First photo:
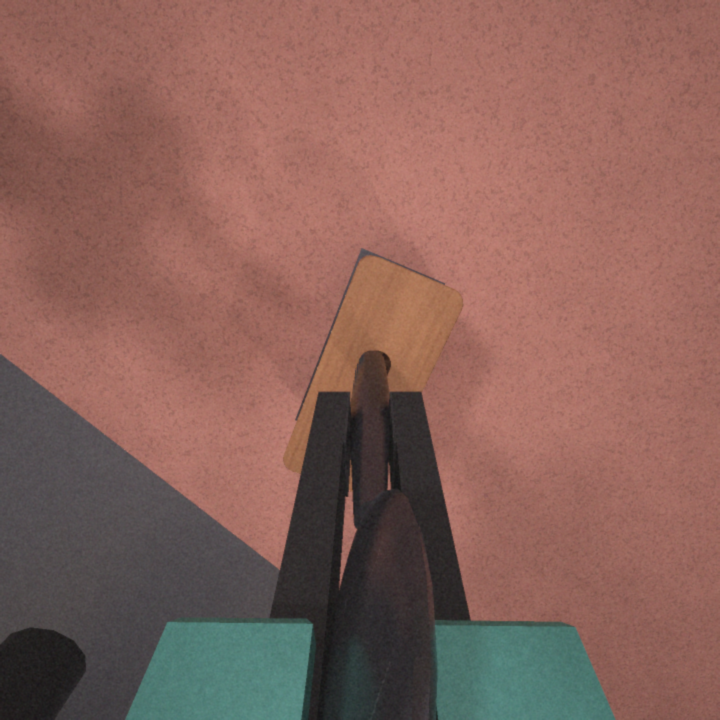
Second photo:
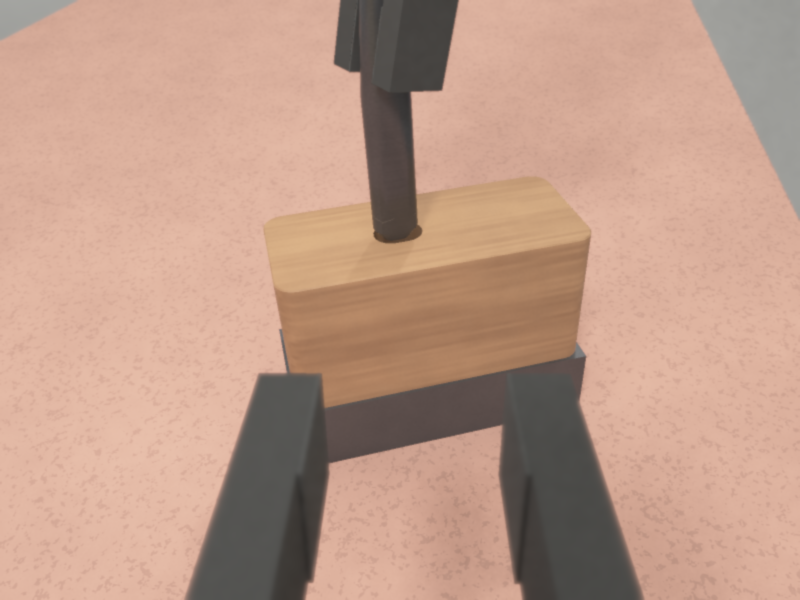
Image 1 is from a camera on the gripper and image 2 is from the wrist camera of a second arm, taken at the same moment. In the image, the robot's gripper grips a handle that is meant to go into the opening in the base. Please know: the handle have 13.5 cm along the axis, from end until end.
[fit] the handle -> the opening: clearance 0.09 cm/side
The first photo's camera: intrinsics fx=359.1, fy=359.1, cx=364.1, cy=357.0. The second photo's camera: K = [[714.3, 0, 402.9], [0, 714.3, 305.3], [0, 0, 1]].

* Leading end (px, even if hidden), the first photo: (369, 364)
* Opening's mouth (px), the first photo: (374, 368)
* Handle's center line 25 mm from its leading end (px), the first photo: (369, 383)
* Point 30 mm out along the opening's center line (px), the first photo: (377, 395)
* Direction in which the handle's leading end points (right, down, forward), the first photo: [0.01, -0.25, 0.97]
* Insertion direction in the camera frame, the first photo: [-0.01, -0.28, 0.96]
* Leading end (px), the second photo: (396, 234)
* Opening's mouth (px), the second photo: (397, 232)
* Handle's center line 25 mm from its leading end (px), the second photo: (391, 165)
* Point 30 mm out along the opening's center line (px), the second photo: (393, 148)
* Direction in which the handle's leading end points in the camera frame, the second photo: [0.06, 0.77, 0.64]
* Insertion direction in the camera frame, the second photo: [0.04, 0.79, 0.61]
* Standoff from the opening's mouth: 1.0 mm
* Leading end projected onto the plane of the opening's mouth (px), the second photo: (396, 237)
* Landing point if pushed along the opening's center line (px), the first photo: (369, 364)
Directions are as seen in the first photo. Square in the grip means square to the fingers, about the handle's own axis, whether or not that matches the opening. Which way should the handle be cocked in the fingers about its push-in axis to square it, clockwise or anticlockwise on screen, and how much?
anticlockwise, 22.3°
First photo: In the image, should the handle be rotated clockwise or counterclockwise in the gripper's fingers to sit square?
counterclockwise
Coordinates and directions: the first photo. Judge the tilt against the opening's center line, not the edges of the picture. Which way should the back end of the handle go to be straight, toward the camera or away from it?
Away from the camera, by 1.9°.
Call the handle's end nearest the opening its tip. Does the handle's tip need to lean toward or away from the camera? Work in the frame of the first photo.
It needs to lean toward the camera.
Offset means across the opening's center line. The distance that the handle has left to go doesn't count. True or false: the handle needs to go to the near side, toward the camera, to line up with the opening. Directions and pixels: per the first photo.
False
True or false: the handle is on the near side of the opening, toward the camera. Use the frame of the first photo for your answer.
True
